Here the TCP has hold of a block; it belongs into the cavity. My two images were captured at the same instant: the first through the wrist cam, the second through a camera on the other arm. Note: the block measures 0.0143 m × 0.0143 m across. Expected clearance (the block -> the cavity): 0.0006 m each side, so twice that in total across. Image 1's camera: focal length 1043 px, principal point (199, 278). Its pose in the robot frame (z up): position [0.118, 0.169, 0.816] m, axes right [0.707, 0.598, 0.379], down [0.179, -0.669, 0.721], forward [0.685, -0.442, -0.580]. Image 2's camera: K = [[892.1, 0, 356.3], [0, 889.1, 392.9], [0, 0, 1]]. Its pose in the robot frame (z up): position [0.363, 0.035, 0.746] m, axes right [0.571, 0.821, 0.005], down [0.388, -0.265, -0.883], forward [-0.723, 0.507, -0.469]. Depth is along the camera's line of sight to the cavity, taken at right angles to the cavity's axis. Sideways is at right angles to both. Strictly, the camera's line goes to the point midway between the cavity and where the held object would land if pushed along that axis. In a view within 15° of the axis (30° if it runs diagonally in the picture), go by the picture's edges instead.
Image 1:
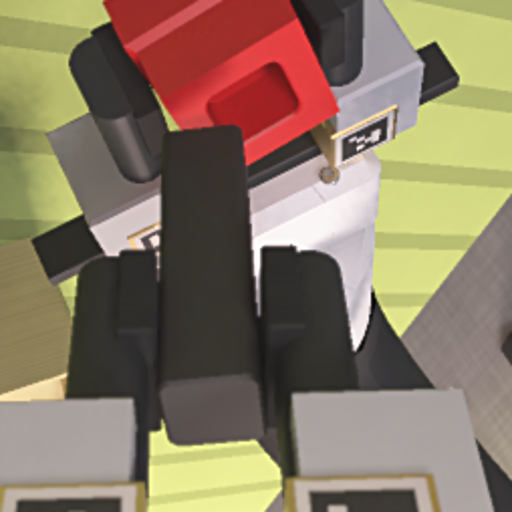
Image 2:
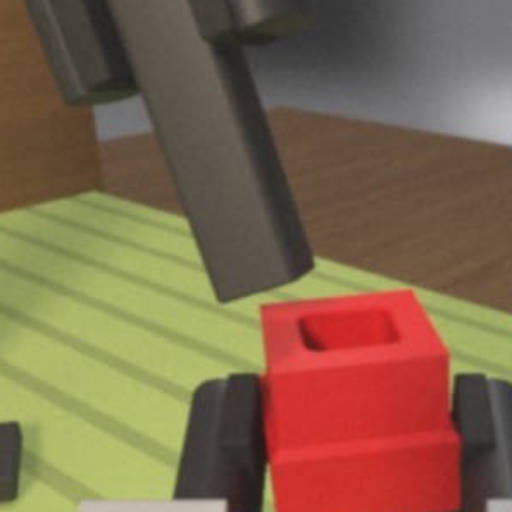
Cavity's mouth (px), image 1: (254, 106)
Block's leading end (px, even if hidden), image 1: (205, 158)
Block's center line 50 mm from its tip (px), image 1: (211, 367)
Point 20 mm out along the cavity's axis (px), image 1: (297, 181)
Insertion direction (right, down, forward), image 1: [-0.34, -0.75, 0.57]
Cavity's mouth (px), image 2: (347, 327)
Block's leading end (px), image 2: (268, 286)
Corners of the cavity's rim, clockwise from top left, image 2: (296, 313), (385, 304), (403, 341), (306, 352)
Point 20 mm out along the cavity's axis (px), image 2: (341, 209)
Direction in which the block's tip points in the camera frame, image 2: [0.31, 0.92, 0.24]
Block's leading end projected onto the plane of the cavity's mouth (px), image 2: (272, 327)
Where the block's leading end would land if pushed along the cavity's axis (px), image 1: (191, 130)

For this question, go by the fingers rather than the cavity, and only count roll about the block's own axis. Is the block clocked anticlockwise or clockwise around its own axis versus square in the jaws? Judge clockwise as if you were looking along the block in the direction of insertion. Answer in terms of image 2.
Anticlockwise

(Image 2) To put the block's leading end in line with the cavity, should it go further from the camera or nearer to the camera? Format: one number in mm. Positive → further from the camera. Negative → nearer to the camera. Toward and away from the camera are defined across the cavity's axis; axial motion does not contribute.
-1.9

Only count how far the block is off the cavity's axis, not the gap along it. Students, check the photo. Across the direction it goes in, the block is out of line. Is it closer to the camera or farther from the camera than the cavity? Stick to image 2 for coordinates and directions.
Farther

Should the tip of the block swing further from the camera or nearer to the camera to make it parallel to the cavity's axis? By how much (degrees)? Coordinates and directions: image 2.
Further, 15 degrees

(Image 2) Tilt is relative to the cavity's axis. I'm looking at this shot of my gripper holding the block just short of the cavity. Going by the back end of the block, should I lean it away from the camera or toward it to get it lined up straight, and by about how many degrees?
Toward the camera, 15°

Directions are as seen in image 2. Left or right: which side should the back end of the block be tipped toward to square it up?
Right

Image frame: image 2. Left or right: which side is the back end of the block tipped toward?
Left

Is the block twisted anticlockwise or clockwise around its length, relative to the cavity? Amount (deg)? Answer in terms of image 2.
Clockwise, 18 degrees

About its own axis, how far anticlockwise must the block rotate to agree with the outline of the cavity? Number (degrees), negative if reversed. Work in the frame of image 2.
18

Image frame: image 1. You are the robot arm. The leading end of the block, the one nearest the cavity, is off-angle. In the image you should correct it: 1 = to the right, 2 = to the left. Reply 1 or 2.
2
